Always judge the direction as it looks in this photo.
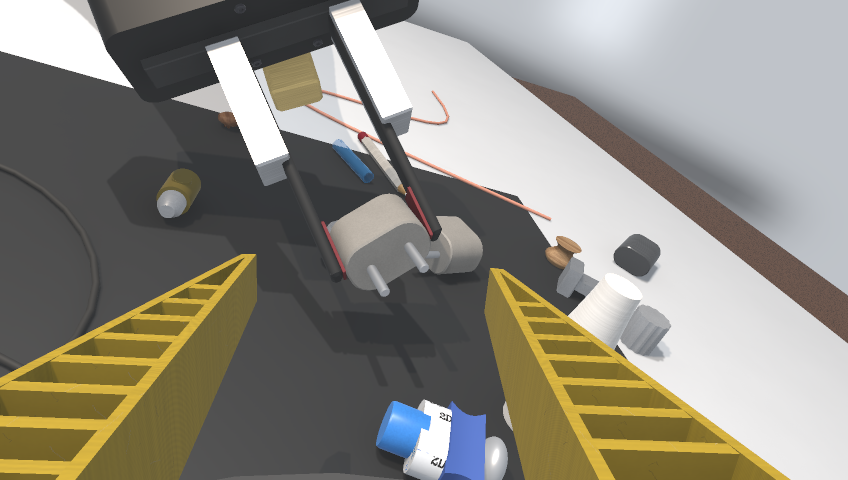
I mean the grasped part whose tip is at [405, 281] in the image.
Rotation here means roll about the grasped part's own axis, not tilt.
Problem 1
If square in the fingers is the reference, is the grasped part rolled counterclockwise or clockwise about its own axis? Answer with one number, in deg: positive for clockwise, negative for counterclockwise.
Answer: -11

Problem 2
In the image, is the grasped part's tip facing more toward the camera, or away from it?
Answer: toward

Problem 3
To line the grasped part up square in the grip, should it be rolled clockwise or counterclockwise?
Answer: clockwise
